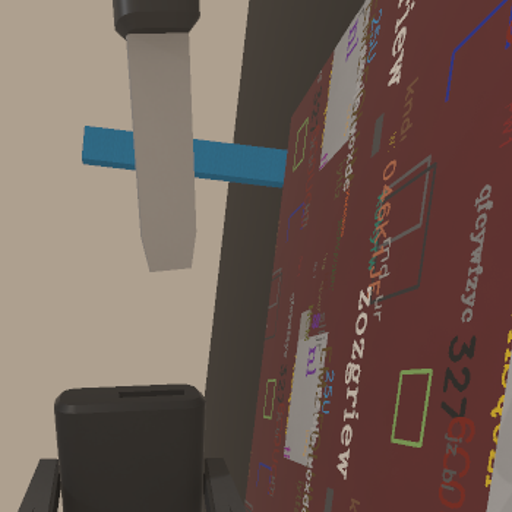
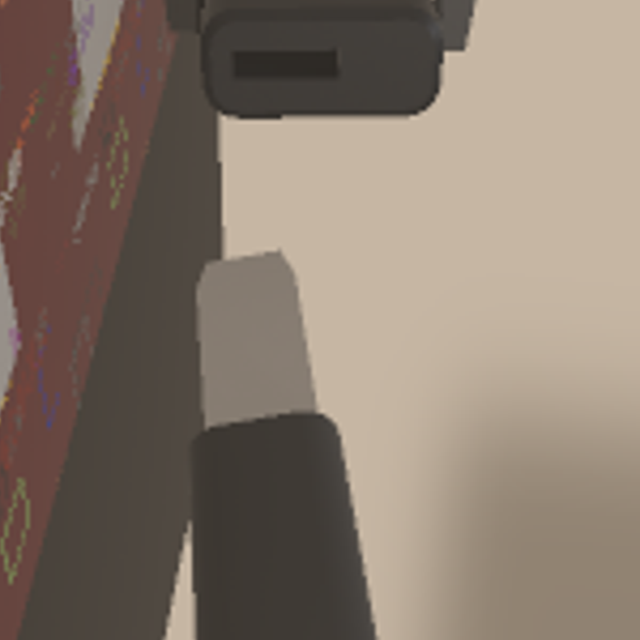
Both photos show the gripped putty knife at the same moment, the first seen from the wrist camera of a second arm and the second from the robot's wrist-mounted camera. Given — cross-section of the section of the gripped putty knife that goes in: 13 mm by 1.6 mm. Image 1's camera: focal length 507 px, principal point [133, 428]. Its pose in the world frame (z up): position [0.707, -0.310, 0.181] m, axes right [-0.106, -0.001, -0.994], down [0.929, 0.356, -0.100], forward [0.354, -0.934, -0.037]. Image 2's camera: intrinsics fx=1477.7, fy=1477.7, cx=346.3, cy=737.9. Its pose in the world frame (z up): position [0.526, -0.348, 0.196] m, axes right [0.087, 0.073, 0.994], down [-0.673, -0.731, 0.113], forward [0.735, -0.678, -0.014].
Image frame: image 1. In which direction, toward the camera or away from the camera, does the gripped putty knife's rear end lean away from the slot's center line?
away
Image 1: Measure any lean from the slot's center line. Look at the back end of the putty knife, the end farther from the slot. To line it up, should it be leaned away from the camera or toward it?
Toward it
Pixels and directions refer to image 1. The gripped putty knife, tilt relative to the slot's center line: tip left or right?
right
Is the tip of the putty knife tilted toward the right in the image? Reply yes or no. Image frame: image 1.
yes
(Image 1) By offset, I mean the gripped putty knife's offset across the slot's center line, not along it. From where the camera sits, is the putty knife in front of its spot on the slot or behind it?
behind
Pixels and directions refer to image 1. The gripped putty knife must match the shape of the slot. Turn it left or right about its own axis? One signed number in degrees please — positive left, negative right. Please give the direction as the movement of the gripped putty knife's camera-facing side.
8
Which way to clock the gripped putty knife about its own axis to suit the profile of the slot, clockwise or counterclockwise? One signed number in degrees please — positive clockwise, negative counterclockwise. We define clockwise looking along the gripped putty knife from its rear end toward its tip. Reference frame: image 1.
8
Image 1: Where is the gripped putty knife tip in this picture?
[170, 270]
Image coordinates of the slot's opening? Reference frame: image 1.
[152, 393]
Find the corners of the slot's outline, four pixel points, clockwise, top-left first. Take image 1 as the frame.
[118, 392], [184, 389], [187, 394], [119, 397]
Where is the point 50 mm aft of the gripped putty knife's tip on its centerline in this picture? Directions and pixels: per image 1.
[156, 15]
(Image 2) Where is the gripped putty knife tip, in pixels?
[243, 259]
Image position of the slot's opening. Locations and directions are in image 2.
[285, 64]
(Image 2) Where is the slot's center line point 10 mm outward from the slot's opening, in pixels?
[286, 88]
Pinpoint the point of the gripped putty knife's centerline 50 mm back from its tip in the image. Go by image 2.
[267, 469]
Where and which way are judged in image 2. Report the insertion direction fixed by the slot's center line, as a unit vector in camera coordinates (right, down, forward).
[-0.04, -0.66, 0.75]
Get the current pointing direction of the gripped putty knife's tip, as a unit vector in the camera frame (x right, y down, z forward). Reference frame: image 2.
[-0.10, -0.69, 0.72]
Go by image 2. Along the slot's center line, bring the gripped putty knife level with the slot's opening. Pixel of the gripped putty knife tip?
[245, 188]
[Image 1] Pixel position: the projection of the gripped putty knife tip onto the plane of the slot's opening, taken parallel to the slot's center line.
[170, 371]
